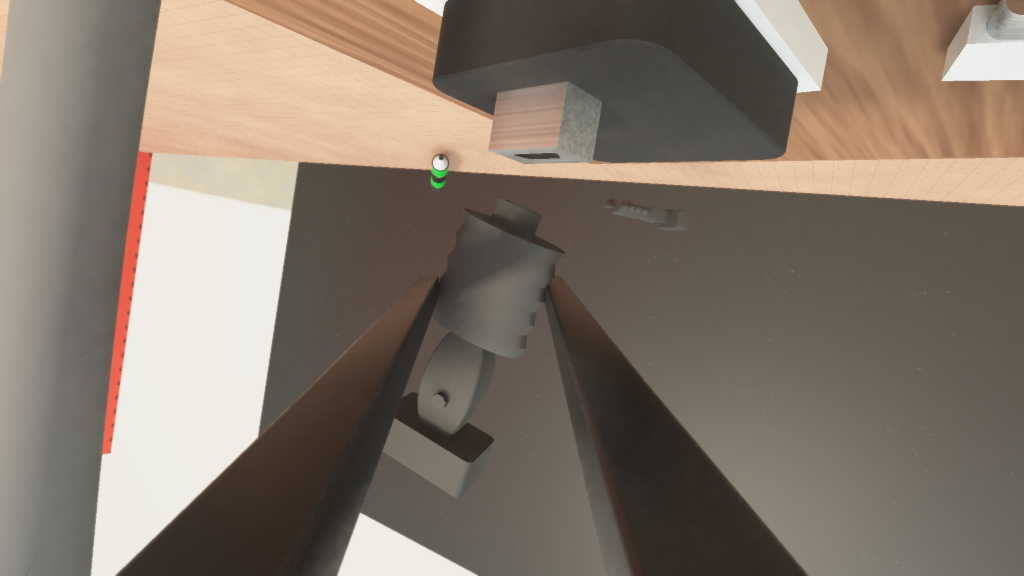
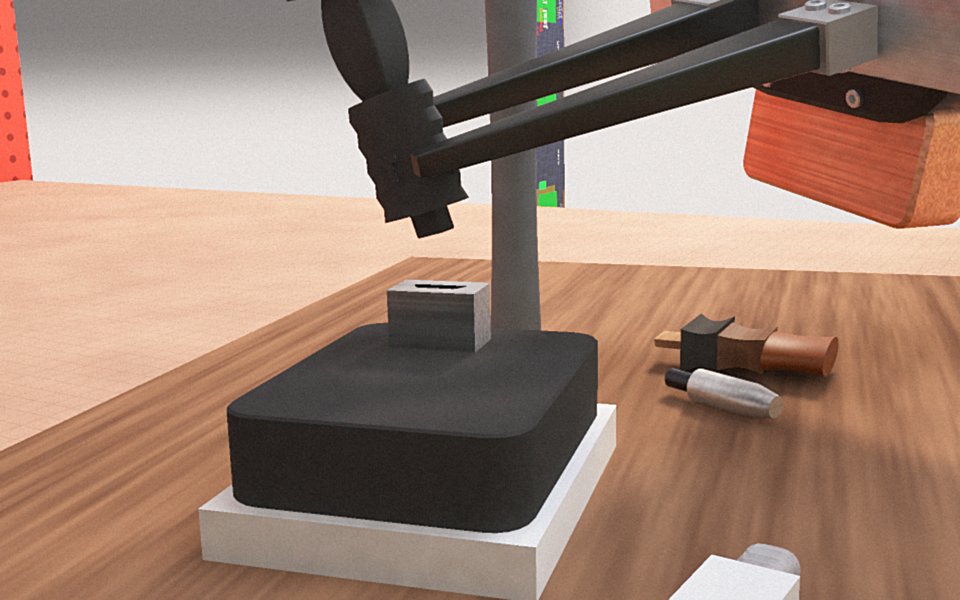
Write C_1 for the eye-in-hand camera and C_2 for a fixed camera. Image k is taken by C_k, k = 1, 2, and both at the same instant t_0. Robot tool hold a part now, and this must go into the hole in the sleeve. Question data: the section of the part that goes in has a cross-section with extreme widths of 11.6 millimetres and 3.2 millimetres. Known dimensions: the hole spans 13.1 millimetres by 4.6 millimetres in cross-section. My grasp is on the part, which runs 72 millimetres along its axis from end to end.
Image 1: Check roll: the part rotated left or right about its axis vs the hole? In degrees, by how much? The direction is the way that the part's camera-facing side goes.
24.4 degrees right
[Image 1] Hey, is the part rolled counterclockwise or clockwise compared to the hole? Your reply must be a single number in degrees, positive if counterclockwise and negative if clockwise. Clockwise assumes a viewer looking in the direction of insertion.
-24.4
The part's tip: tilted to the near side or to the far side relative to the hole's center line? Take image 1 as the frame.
Near side
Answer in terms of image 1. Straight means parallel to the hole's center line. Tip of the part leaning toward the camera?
Yes
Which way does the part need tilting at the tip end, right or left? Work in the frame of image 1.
Left
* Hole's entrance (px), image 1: x=538, y=156
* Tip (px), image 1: x=521, y=206
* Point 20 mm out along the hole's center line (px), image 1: x=524, y=241
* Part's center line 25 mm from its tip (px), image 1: x=486, y=302
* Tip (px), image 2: x=434, y=234
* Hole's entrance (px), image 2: x=438, y=286
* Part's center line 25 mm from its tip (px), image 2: x=398, y=132
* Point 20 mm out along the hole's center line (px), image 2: x=436, y=201
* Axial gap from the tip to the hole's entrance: 12.2 mm
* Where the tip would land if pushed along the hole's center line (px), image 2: x=435, y=285
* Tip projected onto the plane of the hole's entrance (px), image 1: x=530, y=154
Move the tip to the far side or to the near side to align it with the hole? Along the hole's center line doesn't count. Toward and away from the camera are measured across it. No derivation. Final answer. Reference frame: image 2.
Near side
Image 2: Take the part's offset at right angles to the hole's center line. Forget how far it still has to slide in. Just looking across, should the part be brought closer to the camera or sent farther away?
closer
